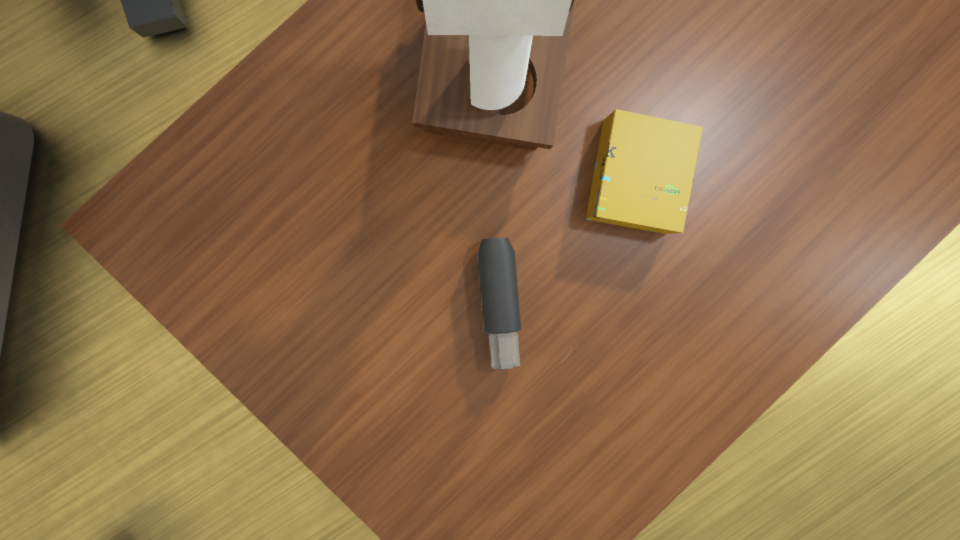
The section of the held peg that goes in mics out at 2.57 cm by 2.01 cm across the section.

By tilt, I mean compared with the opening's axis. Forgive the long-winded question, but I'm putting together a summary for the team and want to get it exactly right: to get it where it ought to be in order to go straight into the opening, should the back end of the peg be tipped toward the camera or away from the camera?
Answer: Toward
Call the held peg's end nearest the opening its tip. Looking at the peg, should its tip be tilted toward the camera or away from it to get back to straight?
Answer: away
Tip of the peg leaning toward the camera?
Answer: Yes
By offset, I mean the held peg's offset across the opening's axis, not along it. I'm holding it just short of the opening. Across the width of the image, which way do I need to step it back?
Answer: To the right.
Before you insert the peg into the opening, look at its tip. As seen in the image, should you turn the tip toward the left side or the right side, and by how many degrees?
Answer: The left side, 7.5 degrees
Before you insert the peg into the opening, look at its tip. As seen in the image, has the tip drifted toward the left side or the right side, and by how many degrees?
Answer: The right side, 7.5 degrees
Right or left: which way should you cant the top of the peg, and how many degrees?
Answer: Right, 7.5 degrees
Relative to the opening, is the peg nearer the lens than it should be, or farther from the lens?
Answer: Nearer
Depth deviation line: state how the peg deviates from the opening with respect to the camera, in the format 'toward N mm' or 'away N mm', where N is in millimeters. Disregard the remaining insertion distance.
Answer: toward 2.5 mm
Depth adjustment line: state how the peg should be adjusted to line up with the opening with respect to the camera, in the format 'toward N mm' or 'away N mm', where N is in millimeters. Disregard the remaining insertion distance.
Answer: away 2.5 mm
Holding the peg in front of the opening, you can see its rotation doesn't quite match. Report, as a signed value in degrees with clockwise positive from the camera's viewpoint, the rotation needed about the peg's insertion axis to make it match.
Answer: +7.2 degrees
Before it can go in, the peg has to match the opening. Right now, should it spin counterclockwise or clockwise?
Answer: clockwise
